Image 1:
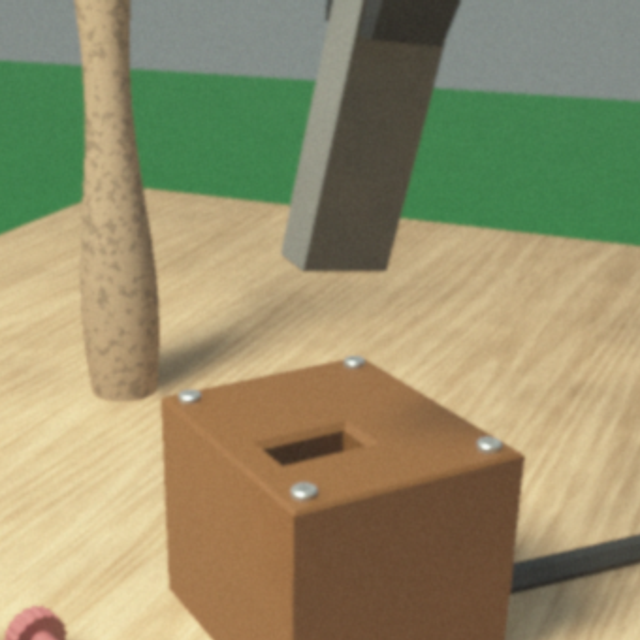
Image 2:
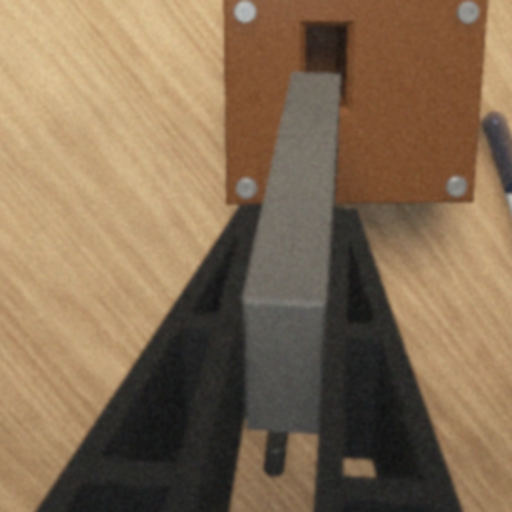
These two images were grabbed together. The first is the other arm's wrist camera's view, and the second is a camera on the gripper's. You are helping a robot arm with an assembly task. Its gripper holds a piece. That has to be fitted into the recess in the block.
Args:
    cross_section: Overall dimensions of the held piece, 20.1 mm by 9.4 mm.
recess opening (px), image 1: (315, 442)
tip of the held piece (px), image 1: (333, 264)
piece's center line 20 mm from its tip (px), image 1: (355, 167)
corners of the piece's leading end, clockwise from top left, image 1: (282, 256), (361, 256), (383, 271), (303, 272)
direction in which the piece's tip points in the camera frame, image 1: [-0.17, 0.86, 0.48]
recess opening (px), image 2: (326, 68)
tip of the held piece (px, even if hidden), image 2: (315, 118)
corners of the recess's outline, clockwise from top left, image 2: (305, 26), (348, 26), (346, 108), (304, 108)
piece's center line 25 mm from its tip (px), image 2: (307, 184)
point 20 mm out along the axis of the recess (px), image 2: (333, 88)
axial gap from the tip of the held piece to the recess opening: 0.0428 m
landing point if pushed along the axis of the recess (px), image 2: (304, 68)
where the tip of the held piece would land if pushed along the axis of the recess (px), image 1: (328, 452)
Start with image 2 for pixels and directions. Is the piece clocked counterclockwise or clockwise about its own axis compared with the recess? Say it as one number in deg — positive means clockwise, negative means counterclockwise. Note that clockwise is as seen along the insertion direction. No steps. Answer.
0
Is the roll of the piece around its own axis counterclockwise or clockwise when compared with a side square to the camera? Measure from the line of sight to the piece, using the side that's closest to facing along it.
counterclockwise
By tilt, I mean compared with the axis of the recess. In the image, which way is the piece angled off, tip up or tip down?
Tip up
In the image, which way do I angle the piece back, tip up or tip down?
Tip down
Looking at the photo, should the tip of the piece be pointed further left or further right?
It should be pointed further left.
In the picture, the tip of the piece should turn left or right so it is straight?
left
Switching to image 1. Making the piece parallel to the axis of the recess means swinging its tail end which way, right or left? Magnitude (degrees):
11 degrees left
